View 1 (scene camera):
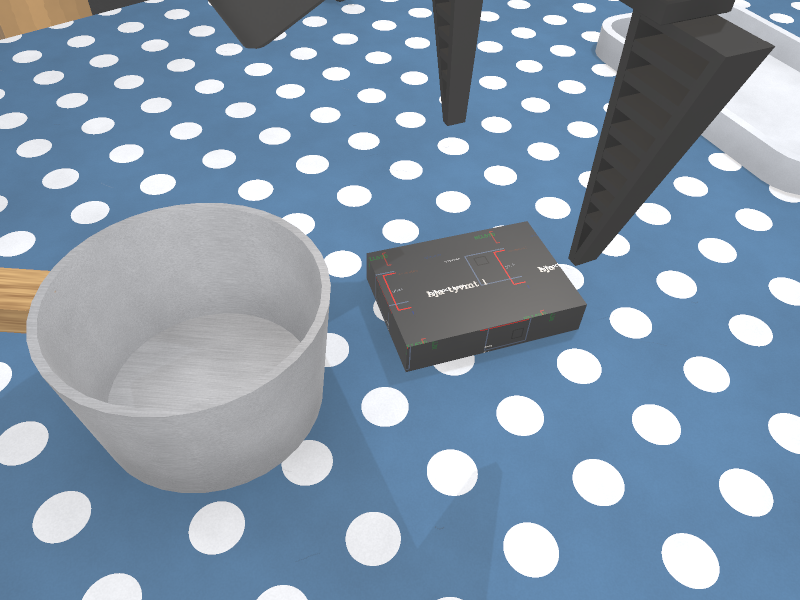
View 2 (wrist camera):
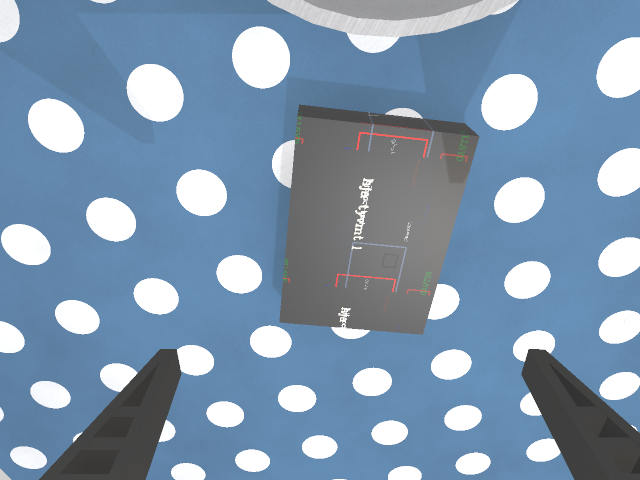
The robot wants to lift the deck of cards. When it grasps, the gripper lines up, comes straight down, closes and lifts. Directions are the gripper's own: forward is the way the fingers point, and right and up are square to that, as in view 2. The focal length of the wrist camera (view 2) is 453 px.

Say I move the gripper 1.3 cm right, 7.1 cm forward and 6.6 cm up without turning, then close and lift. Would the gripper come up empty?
Yes

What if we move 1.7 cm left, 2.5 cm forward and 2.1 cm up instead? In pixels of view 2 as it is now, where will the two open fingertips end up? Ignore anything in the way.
(136, 253) and (455, 253)

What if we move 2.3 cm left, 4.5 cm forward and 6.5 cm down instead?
(175, 397) and (399, 397)
